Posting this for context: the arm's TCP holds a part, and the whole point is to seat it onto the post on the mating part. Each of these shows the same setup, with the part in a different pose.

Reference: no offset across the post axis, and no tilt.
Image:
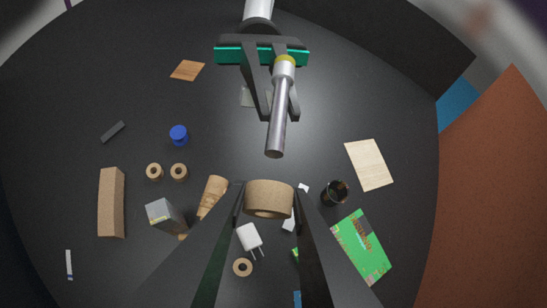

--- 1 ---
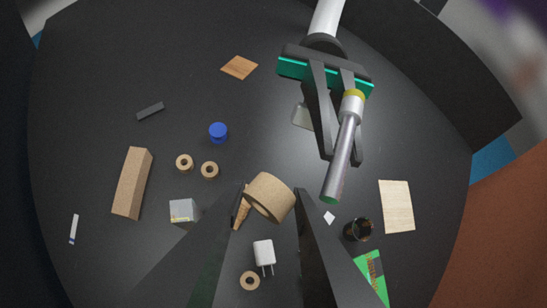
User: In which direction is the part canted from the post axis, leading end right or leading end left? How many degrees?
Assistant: Right, 17°
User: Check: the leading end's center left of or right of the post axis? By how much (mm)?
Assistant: Left, 29.4 mm
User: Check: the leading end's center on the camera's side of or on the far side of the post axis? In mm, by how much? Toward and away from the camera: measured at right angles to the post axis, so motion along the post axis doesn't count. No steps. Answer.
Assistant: Camera's side, 1.7 mm
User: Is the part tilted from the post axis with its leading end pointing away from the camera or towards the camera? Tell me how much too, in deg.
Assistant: Away, 2°
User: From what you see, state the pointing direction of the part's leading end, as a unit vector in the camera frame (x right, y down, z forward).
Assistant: [0.63, -0.66, 0.41]

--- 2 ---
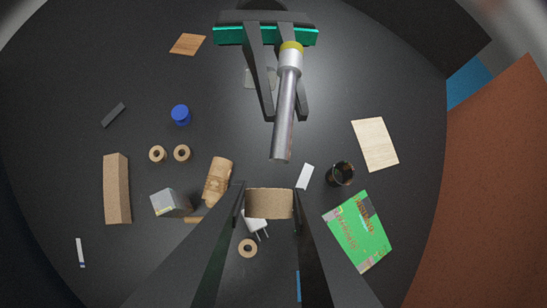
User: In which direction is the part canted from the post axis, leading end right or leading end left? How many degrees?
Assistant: Left, 6°
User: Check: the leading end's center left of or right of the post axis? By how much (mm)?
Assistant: Left, 3.8 mm
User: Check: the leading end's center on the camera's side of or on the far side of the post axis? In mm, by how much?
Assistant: Far side, 2.3 mm
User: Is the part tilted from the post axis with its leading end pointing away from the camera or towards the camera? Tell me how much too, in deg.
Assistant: Towards, 3°
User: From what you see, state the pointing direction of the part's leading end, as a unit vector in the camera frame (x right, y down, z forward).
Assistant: [0.01, -0.97, 0.25]

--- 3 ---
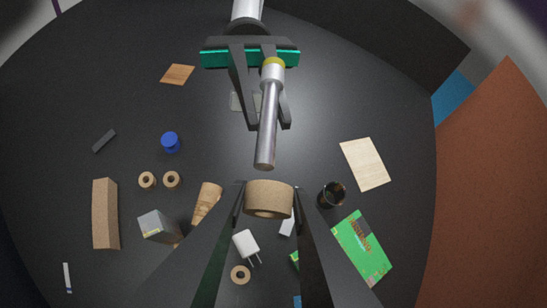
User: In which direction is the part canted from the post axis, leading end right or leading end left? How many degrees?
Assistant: Right, 2°
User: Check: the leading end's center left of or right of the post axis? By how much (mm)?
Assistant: Right, 4.3 mm
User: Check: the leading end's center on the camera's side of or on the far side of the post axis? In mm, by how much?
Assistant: Far side, 4.1 mm
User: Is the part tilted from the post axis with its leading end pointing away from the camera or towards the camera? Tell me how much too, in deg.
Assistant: 0°
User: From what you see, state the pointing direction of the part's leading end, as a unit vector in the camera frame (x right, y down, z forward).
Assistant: [0.11, -0.88, 0.46]
